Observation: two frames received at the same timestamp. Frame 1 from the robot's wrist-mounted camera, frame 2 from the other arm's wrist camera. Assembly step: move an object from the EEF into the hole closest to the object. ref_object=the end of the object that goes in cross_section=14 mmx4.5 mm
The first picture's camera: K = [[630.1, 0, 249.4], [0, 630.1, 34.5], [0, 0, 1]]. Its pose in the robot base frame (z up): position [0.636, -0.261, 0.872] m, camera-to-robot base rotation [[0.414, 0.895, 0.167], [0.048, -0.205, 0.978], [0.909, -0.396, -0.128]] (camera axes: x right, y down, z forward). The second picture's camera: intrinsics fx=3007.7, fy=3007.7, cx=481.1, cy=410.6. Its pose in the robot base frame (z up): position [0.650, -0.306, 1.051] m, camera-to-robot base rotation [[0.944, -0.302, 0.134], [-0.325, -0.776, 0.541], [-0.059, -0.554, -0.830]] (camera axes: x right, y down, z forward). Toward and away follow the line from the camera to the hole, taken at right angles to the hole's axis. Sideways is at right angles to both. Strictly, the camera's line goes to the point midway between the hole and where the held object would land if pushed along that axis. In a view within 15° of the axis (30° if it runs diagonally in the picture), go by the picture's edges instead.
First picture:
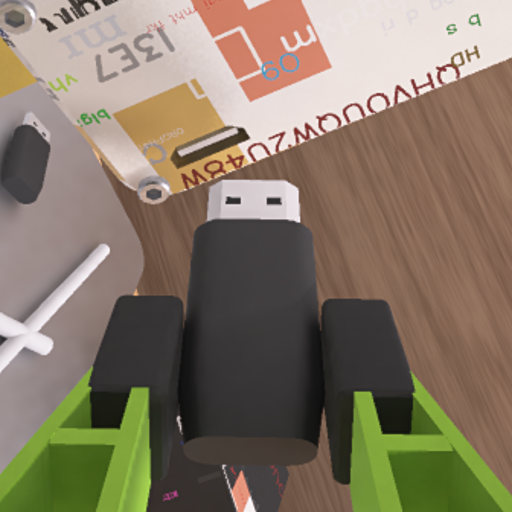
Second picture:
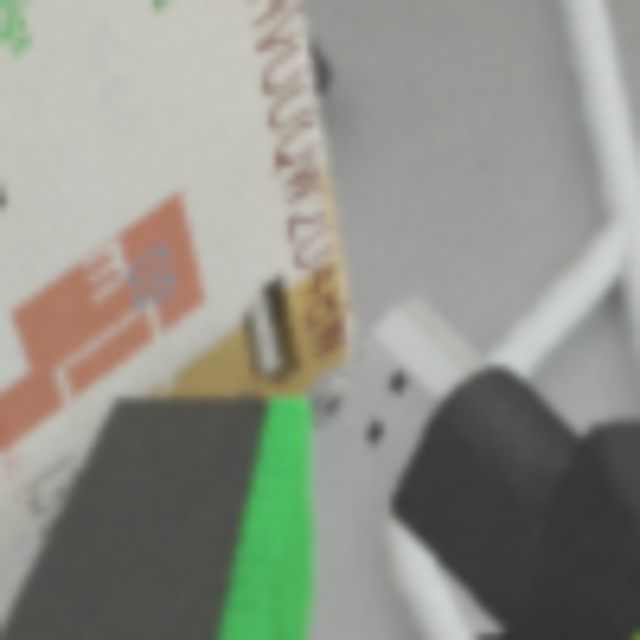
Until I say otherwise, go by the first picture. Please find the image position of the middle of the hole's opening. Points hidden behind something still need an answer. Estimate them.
[207, 145]
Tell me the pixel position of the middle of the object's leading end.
[253, 188]
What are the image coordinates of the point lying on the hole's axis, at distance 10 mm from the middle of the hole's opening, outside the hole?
[211, 188]
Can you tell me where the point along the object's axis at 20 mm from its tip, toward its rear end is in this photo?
[252, 306]
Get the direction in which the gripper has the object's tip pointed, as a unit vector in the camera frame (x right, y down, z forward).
[0.02, -0.59, 0.81]
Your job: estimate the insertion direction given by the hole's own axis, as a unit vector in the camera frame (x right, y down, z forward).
[-0.12, -0.54, 0.83]
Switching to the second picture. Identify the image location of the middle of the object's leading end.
[370, 362]
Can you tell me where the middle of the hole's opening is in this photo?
[270, 337]
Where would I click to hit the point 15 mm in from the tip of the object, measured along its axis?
[495, 487]
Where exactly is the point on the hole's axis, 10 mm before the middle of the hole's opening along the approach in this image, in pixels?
[347, 408]
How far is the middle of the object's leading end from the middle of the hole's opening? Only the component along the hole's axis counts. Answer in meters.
0.0116 m
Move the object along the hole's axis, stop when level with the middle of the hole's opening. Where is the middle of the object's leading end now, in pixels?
[279, 280]
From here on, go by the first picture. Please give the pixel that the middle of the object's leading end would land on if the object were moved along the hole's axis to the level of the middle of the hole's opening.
[245, 138]
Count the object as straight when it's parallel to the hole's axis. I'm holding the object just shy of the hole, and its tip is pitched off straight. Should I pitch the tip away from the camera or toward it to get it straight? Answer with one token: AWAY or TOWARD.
AWAY
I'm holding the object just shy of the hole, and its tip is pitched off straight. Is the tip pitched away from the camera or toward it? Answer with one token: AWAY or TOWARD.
TOWARD
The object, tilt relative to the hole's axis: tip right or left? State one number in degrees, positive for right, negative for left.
+7.9
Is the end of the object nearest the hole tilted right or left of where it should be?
right
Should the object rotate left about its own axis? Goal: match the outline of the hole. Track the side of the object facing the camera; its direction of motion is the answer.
Yes
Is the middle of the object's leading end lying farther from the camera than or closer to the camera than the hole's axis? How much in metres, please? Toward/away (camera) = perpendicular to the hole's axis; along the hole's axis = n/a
0.0003 m closer
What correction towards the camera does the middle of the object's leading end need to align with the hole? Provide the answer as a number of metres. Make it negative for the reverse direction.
-0.0003
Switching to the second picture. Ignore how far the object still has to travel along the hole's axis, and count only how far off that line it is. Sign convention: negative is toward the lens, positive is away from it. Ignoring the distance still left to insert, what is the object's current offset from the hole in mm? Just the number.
-5.3
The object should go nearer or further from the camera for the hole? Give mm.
Further, 5.3 mm.
